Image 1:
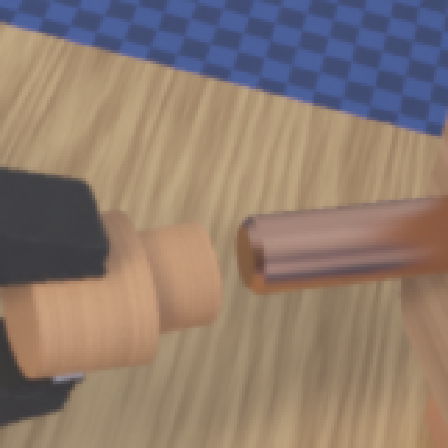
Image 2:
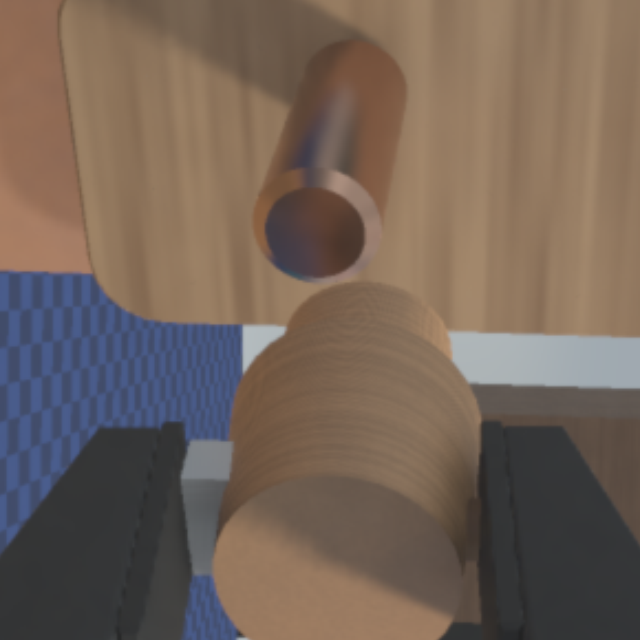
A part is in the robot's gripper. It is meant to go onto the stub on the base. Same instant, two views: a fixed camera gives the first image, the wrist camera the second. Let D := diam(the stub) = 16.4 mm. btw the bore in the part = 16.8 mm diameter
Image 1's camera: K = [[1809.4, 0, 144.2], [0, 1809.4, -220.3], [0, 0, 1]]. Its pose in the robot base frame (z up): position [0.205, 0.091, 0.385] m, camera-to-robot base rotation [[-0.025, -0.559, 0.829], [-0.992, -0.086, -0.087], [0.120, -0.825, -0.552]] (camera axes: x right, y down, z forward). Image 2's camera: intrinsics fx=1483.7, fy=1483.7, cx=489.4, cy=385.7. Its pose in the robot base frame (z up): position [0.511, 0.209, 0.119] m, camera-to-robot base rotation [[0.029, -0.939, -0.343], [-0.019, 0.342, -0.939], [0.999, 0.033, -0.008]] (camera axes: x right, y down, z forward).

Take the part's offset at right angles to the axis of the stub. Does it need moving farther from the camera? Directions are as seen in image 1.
Yes.

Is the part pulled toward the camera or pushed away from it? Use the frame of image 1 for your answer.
pulled

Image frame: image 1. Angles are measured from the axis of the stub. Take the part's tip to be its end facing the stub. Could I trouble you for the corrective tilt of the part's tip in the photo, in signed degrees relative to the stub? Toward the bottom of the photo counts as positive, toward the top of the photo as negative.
+4°

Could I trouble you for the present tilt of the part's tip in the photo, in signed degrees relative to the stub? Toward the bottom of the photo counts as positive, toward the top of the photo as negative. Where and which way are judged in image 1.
-4°

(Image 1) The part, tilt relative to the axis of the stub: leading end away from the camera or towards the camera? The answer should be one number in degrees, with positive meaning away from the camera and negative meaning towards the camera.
4

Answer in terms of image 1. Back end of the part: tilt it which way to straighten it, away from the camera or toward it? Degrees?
Away from the camera, 4°

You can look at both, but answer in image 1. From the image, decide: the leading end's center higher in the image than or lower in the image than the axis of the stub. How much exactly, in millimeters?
2.1 mm lower

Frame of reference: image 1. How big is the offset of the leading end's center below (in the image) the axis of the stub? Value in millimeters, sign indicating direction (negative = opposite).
2.1
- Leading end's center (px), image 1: (202, 272)
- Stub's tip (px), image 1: (244, 256)
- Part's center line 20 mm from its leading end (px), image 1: (109, 289)
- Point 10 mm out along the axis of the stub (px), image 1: (199, 261)
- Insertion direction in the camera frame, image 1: [0.96, -0.04, 0.26]
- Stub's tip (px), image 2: (315, 233)
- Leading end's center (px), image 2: (367, 349)
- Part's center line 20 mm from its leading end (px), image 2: (353, 457)
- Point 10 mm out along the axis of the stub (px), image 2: (304, 271)
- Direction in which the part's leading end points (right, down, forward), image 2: [0.01, -0.62, 0.79]
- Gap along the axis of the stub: 12.8 mm
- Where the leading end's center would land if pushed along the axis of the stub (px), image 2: (377, 298)
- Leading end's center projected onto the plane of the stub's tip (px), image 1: (262, 265)
